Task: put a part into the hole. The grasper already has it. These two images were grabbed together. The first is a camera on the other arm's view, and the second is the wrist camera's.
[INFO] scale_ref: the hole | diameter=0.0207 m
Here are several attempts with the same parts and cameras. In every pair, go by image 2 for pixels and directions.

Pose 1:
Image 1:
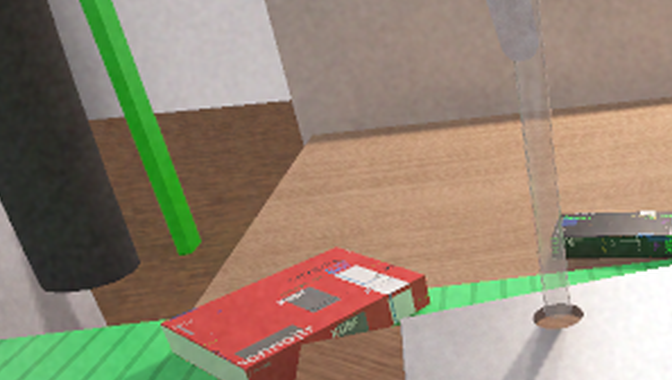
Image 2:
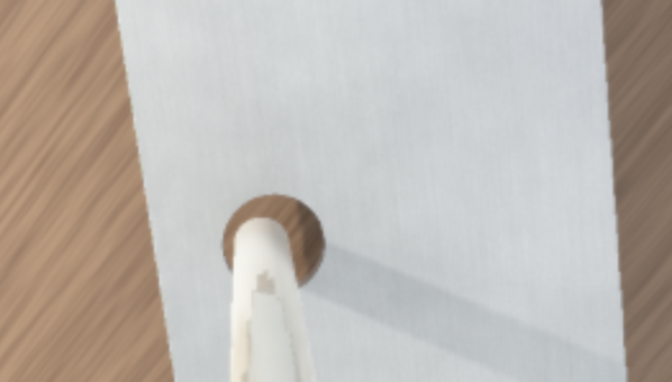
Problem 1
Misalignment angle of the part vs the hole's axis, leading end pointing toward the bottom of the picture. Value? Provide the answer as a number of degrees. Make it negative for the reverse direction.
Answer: 0

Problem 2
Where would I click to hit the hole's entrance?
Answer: [273, 244]

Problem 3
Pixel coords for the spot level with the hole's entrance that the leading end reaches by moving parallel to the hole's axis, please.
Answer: [261, 243]

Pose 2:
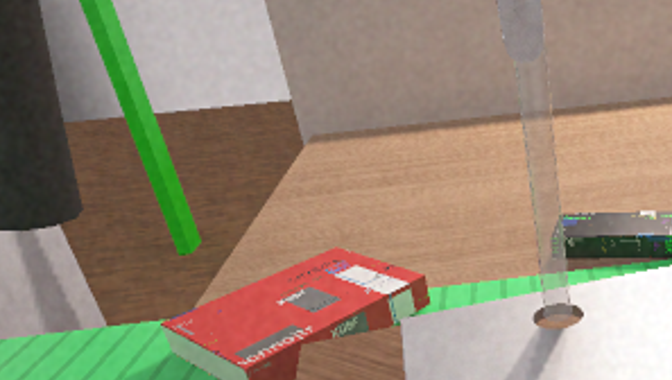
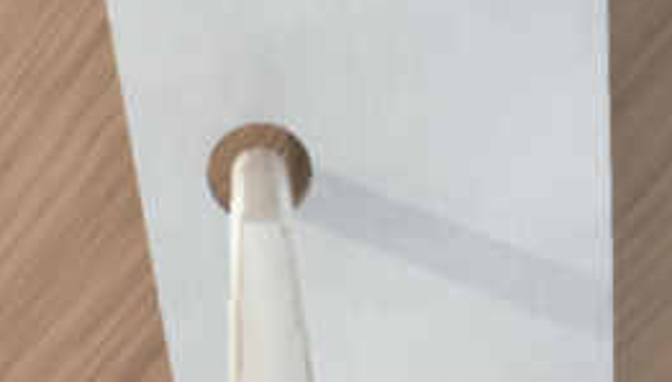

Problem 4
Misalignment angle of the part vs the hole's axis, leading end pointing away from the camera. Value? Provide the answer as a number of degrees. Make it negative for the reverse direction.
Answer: 0

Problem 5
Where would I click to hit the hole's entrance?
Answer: [259, 173]

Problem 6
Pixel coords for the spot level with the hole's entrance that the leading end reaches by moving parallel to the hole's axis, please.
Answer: [259, 173]

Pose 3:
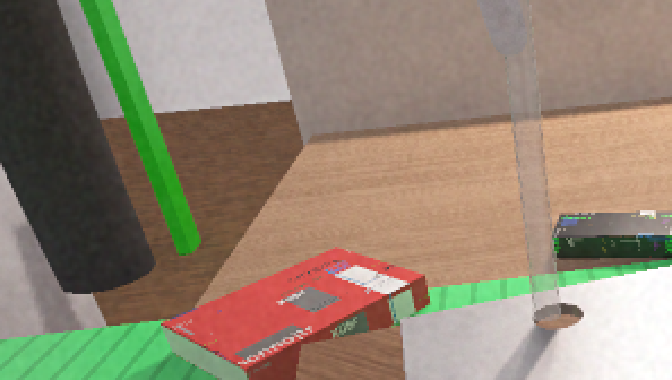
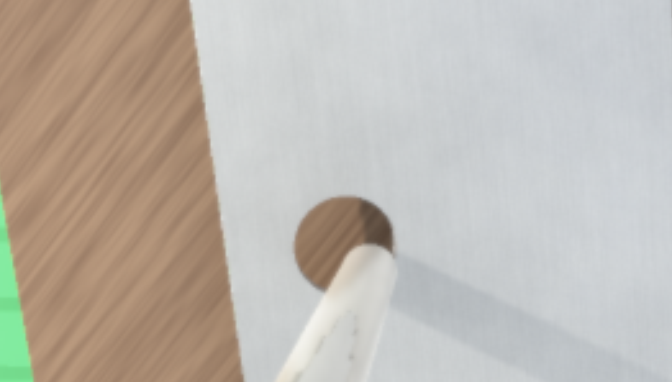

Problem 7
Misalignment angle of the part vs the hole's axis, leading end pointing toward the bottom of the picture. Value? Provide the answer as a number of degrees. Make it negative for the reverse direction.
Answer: 1

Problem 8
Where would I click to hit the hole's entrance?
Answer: [345, 246]

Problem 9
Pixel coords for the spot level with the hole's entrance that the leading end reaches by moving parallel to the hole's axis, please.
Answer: [368, 268]

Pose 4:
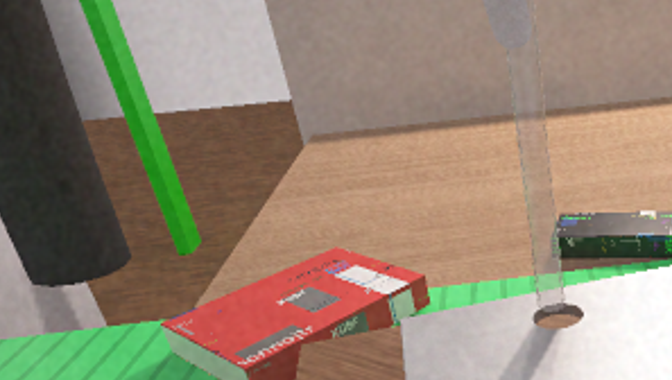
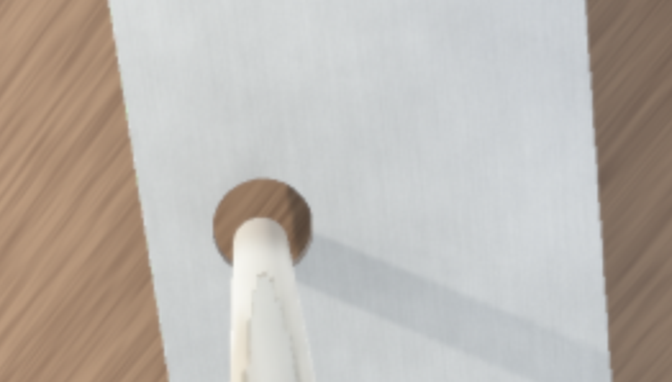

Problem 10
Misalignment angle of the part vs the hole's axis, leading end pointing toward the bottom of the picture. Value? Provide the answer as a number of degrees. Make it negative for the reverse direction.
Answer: 0

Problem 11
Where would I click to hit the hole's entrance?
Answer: [263, 228]

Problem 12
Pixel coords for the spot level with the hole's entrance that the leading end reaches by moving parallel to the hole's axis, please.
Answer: [260, 238]

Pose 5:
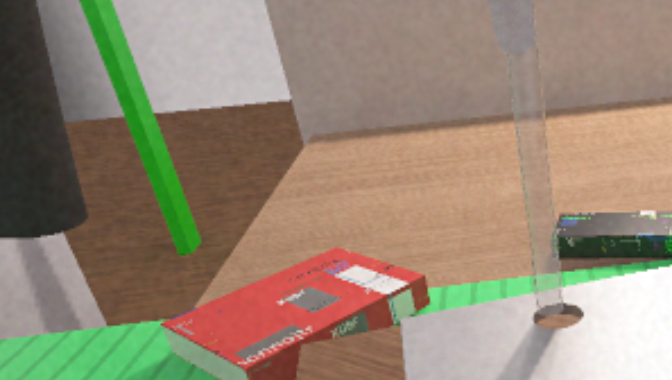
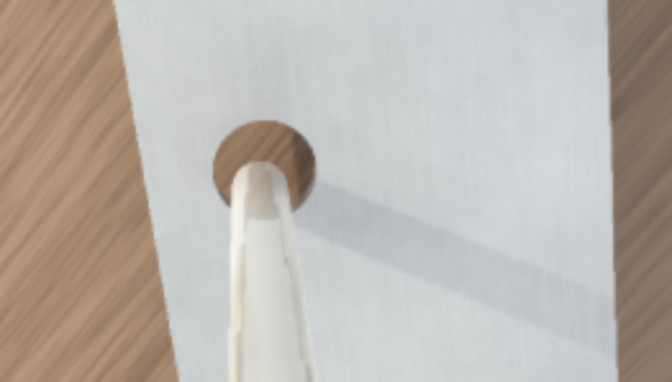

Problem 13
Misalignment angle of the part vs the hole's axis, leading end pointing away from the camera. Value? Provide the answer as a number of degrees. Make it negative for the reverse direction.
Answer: 0

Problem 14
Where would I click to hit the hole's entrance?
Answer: [264, 171]

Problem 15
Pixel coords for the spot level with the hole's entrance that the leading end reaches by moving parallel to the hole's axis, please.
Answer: [259, 184]

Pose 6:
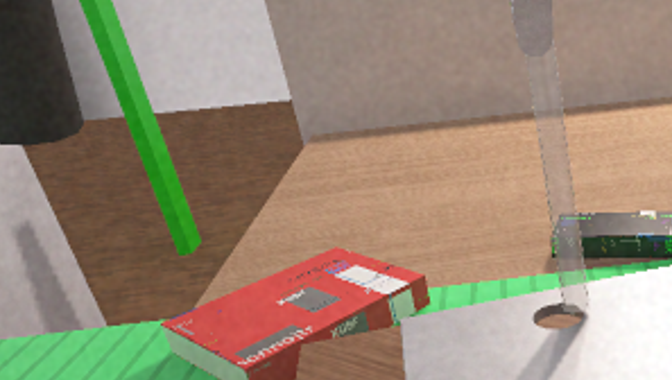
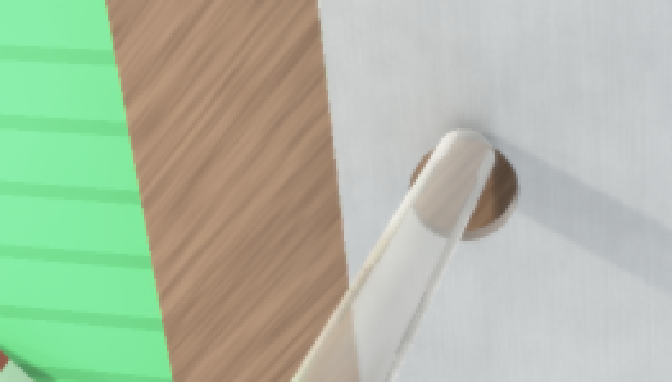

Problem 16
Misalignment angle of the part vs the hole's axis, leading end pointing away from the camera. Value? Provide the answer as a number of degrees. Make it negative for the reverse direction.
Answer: 0

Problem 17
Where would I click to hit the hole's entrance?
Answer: [463, 191]

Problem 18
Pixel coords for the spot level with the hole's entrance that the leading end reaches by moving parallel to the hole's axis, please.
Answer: [465, 152]
